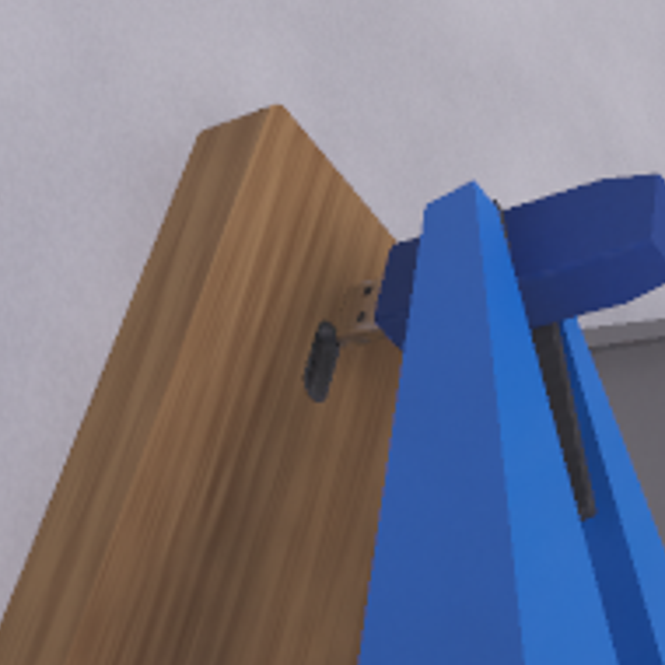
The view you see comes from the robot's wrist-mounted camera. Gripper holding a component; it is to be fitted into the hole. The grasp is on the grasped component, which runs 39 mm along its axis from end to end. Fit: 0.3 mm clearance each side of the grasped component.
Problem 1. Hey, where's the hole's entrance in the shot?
(322, 361)

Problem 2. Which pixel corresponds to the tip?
(346, 317)

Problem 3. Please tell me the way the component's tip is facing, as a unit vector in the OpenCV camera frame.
[-0.77, 0.28, 0.56]

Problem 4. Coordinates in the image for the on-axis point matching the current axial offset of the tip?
(338, 357)

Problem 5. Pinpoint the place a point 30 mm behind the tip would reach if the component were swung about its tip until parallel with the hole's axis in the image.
(591, 255)

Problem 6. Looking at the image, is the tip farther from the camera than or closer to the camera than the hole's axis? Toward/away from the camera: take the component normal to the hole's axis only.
farther

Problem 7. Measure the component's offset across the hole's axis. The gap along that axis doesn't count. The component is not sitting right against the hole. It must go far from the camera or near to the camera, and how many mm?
Near to the camera, by 3.4 mm.
